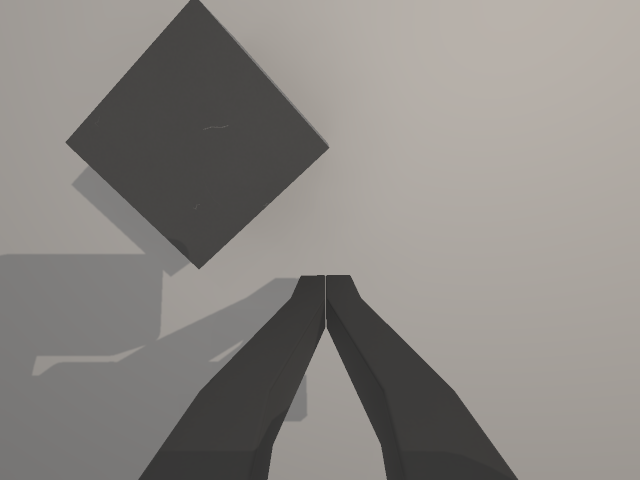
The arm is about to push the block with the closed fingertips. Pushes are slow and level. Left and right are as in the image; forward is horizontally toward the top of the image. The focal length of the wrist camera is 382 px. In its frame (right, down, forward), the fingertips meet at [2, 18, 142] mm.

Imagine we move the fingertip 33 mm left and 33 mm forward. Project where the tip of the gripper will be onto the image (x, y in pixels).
[232, 200]

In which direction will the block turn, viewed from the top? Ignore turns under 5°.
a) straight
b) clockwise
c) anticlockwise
b

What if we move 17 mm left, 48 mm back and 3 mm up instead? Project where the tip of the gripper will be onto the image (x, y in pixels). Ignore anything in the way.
[281, 404]

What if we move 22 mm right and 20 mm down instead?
[377, 270]

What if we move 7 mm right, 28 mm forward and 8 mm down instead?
[343, 211]

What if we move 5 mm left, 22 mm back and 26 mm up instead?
[310, 383]

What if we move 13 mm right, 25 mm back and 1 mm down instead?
[359, 347]
